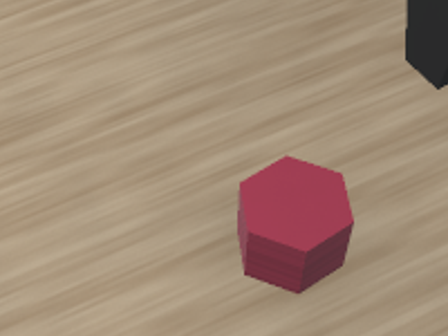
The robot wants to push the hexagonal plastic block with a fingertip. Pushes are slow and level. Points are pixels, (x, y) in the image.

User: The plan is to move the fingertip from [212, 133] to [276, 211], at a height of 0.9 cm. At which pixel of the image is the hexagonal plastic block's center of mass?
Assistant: [292, 225]

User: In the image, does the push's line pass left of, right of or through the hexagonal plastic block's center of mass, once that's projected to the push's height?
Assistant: Through it

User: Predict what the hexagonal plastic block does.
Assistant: It slides along with almost no turn.
